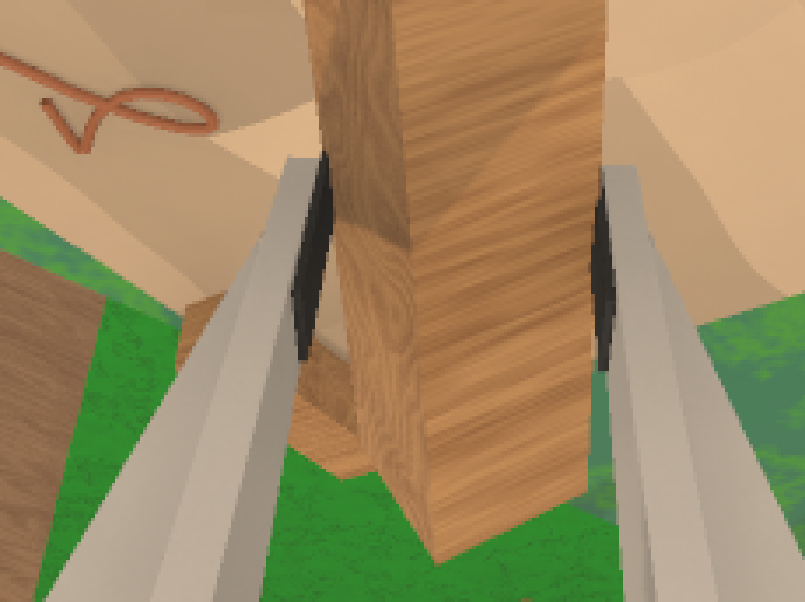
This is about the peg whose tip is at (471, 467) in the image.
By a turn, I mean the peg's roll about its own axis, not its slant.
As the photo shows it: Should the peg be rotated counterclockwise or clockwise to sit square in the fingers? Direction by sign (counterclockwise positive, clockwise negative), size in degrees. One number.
-31
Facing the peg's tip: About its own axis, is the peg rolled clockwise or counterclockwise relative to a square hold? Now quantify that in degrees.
31° clockwise
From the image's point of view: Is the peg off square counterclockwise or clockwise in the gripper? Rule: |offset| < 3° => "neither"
Counterclockwise
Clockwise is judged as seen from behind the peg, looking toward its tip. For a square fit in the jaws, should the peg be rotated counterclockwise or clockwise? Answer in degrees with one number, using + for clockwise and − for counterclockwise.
31
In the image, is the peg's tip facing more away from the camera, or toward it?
Away
